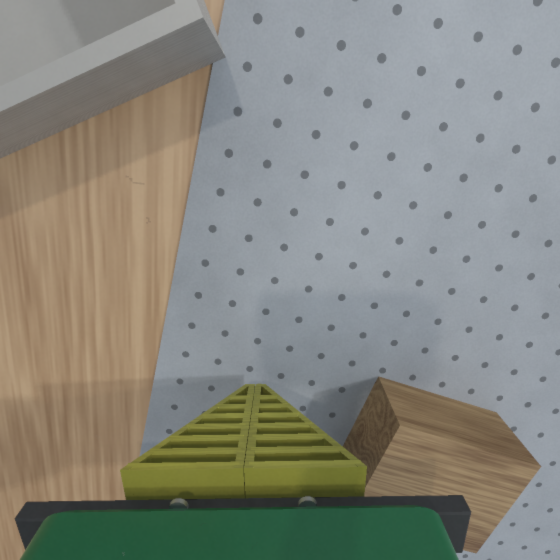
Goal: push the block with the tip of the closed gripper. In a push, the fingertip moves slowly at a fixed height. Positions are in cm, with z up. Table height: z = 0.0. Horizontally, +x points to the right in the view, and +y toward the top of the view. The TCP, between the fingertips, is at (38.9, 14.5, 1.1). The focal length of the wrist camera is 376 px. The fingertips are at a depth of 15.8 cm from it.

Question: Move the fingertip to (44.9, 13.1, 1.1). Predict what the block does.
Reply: It slides, and turns clockwise by about 10° (seen from above).

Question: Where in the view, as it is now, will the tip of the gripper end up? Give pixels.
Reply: (394, 426)

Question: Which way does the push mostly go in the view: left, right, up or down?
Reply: right

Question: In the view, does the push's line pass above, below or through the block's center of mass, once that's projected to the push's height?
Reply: Above it

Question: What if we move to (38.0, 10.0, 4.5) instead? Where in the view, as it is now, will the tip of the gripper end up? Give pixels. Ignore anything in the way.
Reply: (227, 559)

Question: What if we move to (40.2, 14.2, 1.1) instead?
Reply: (285, 405)

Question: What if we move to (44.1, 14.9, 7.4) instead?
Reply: (442, 542)
